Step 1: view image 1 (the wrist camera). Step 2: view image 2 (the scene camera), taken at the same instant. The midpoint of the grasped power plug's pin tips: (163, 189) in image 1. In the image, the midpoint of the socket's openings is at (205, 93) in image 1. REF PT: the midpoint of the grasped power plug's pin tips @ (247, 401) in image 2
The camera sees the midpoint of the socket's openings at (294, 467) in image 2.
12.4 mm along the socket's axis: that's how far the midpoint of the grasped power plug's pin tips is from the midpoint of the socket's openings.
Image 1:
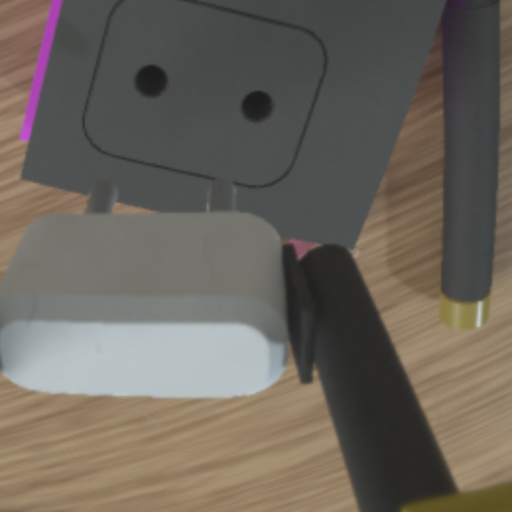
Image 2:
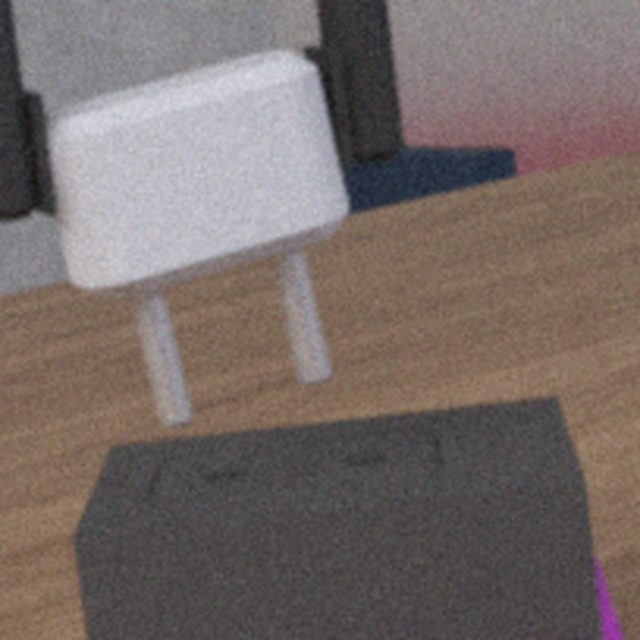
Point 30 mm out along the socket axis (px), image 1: (222, 169)
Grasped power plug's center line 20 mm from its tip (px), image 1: (150, 258)
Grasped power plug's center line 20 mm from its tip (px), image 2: (211, 251)
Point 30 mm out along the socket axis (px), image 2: (266, 245)
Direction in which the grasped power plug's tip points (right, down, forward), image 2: [0.24, 0.96, 0.17]
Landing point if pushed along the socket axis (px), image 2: (259, 496)
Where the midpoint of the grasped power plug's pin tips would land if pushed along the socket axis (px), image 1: (161, 157)
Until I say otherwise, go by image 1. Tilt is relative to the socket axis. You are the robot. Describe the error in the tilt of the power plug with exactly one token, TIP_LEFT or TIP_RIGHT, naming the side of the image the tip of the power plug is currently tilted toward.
TIP_RIGHT
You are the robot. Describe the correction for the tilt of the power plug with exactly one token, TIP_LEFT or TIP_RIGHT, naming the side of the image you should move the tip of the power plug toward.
TIP_LEFT
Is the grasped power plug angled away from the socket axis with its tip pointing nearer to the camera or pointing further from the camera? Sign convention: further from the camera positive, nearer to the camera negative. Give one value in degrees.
-1
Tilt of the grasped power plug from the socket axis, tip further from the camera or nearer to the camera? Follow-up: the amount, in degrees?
1 degree nearer
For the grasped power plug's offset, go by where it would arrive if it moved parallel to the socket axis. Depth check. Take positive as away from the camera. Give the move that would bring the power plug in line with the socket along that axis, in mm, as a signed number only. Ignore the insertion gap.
-10.8
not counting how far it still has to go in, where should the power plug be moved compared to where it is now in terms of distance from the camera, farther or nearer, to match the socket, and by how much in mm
nearer, 10.8 mm
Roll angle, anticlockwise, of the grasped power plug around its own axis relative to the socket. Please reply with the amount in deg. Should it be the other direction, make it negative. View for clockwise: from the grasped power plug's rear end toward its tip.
19
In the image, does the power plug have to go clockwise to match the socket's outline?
Yes.
